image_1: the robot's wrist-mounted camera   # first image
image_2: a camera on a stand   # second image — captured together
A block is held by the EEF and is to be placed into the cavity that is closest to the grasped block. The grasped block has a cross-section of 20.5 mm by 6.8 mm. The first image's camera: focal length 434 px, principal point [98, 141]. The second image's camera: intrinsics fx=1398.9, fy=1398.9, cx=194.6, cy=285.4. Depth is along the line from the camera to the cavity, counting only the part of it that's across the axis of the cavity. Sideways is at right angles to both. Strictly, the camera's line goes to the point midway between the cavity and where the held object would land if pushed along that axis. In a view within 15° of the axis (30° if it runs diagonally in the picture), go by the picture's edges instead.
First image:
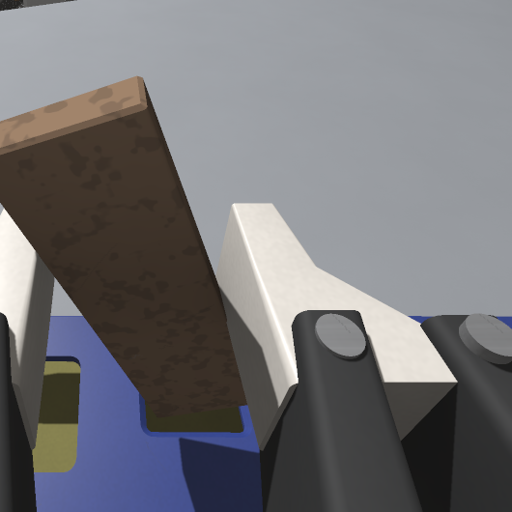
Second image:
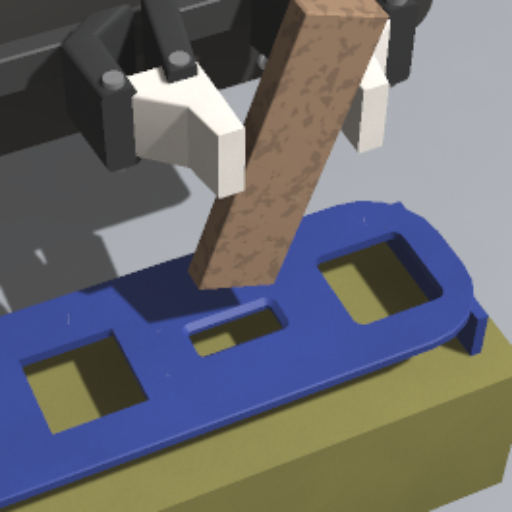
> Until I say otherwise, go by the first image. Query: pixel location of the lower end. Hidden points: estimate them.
[203, 394]
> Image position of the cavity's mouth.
[193, 409]
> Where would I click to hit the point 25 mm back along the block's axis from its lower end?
[171, 333]
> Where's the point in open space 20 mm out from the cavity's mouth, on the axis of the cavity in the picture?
[204, 365]
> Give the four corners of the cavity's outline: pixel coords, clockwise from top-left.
[144, 389], [237, 390], [246, 430], [147, 429]
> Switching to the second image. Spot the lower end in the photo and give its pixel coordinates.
[230, 278]
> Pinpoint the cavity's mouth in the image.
[235, 326]
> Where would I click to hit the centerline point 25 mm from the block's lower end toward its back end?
[264, 194]
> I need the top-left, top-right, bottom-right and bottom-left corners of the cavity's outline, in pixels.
[186, 329], [269, 300], [284, 324], [200, 353]
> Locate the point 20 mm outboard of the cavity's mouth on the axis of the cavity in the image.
[235, 269]
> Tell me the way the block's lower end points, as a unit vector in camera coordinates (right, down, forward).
[-0.29, 0.75, 0.60]
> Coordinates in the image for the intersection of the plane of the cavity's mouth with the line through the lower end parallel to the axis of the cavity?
[230, 318]
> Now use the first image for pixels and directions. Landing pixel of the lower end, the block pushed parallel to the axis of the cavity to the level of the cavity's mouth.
[196, 422]
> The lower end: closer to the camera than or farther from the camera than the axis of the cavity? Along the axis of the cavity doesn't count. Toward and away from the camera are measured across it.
Closer
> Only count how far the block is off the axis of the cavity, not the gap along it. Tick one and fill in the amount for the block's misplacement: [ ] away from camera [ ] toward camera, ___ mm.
Toward camera, 3 mm
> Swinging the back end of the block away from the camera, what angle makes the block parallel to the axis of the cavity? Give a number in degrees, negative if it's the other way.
9
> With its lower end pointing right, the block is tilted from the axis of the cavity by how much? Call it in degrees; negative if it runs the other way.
18
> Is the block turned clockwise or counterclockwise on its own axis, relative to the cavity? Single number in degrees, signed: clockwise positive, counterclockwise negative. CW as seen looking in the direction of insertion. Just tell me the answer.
0
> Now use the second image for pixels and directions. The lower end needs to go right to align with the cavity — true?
Yes
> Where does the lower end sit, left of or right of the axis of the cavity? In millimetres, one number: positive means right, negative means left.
-1
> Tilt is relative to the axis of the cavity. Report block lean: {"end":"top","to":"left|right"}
{"end":"top","to":"right"}
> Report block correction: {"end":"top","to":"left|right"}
{"end":"top","to":"left"}
